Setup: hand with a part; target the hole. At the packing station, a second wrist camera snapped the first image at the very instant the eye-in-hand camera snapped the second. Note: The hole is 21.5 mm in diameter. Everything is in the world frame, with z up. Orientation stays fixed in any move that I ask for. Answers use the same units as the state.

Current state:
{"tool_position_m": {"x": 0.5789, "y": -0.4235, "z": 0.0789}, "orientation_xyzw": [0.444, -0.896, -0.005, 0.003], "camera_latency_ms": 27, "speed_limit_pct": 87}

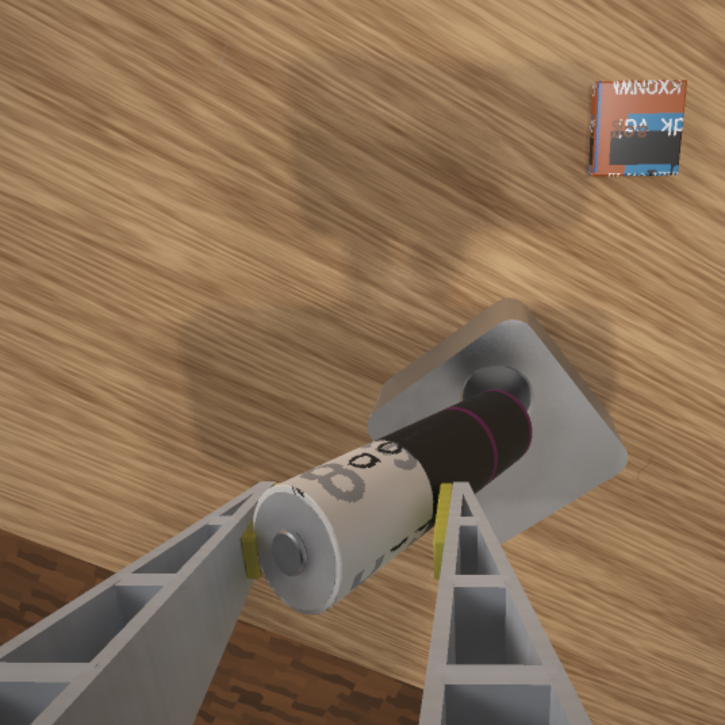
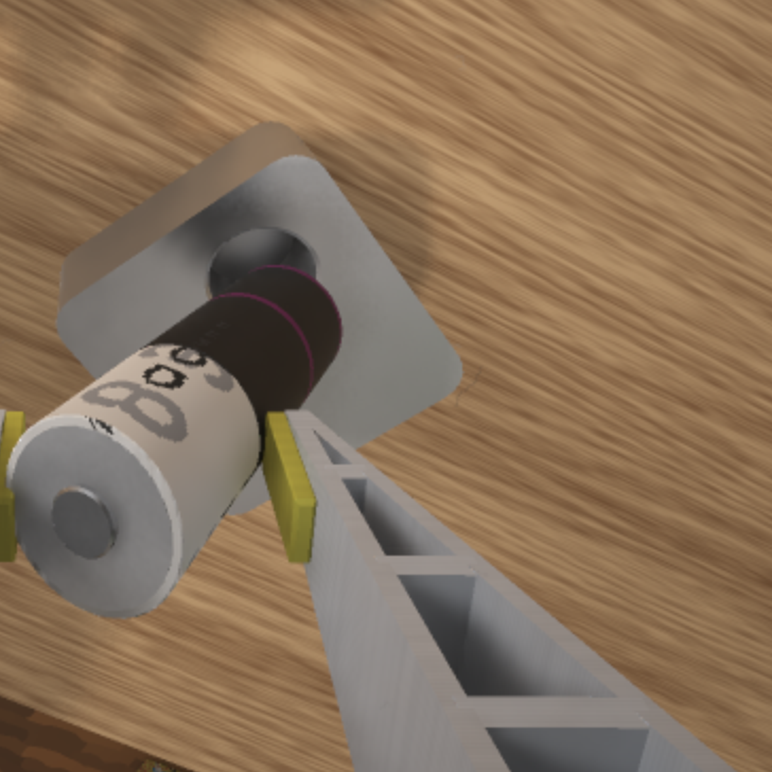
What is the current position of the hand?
{"x": 0.5789, "y": -0.4235, "z": 0.0789}
